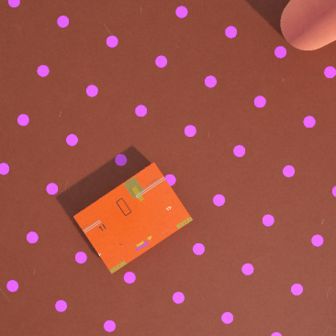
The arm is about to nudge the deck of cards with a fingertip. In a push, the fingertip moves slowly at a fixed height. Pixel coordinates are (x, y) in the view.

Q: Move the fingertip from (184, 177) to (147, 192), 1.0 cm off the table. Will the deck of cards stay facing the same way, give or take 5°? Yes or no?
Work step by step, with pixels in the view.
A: In the view, it goes mostly left.
The center of mass is at (132, 217).
The push's line passes above the center of mass.
Pushing left, above the center of mass, turns it counterclockwise.
Answer: No
